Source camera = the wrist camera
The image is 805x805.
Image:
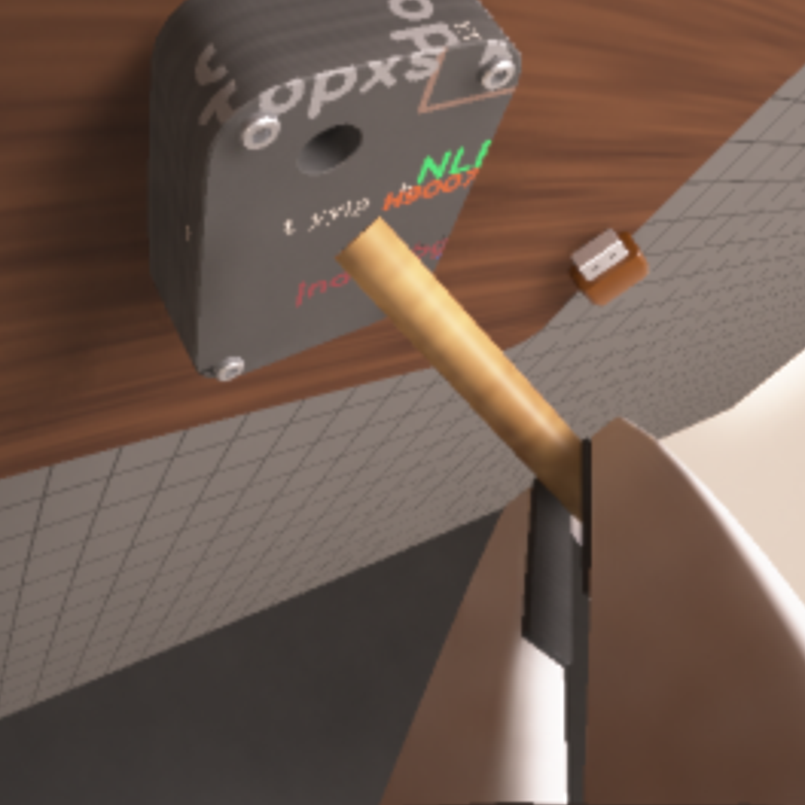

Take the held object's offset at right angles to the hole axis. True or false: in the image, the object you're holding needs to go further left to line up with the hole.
False

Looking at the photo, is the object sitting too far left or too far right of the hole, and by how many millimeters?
Too far left, 2.5 mm

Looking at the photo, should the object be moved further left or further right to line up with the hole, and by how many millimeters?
Further right, 2.5 mm

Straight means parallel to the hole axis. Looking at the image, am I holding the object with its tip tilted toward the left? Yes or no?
Yes

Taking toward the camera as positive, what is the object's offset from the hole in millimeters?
3.2 mm

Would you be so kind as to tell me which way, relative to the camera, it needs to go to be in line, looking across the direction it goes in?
Away from the camera

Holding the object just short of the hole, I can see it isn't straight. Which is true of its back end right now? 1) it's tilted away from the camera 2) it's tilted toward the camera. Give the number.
1
